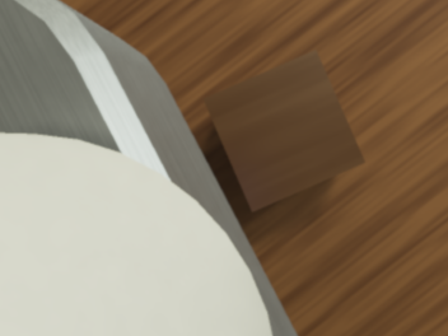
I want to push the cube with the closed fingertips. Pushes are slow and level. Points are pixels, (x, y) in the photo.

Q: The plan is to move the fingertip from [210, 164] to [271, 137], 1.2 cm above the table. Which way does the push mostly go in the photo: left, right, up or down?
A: right

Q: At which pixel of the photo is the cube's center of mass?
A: [284, 132]

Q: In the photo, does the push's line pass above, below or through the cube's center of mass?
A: Through it

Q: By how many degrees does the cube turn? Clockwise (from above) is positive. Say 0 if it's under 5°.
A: 0
